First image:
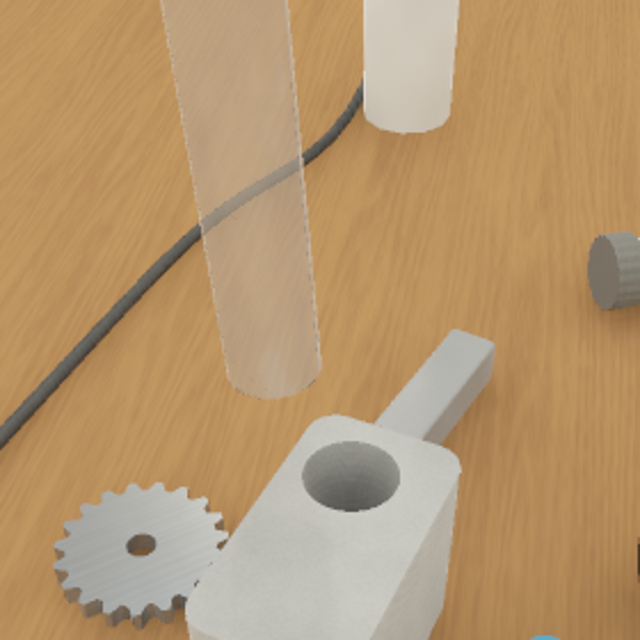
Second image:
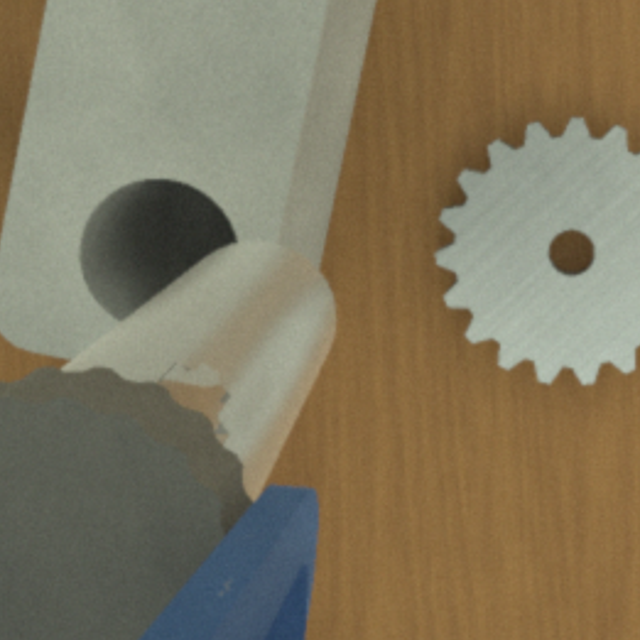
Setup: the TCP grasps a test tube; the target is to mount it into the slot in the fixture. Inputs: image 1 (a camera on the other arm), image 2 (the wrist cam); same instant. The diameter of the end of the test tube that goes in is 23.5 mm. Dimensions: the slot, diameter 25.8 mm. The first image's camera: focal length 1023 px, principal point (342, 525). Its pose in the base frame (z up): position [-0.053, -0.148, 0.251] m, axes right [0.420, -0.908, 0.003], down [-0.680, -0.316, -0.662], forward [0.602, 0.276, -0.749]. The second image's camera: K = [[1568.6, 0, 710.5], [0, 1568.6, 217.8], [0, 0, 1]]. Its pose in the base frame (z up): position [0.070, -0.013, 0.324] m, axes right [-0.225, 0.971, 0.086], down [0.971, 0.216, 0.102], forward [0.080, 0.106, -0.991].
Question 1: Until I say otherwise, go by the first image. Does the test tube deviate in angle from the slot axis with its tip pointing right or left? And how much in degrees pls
3.4° right

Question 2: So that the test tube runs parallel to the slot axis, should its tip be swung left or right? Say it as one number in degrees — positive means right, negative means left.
-3.4

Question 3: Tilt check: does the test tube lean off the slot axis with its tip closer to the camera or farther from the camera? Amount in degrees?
1.1° closer

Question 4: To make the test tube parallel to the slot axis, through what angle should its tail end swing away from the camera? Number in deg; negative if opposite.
-1.1

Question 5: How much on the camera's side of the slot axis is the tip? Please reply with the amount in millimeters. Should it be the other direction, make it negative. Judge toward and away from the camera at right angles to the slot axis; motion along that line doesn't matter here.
-11.0

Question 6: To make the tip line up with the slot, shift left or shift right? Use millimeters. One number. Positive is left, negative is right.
-18.8

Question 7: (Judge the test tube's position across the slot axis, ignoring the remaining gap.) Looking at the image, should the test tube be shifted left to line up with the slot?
No
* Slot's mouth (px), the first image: (351, 475)
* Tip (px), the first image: (274, 371)
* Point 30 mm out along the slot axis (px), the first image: (352, 387)
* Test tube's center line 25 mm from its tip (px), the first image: (263, 285)
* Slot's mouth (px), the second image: (159, 256)
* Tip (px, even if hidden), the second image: (257, 317)
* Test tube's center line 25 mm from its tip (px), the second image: (232, 348)
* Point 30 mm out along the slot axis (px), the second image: (106, 281)
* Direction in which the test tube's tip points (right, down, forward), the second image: [-0.15, -0.11, 0.98]
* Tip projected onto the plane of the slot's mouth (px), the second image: (289, 291)
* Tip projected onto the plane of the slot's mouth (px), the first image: (279, 447)

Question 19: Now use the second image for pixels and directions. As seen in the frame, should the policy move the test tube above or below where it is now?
Above

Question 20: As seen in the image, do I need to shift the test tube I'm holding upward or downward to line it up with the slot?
upward
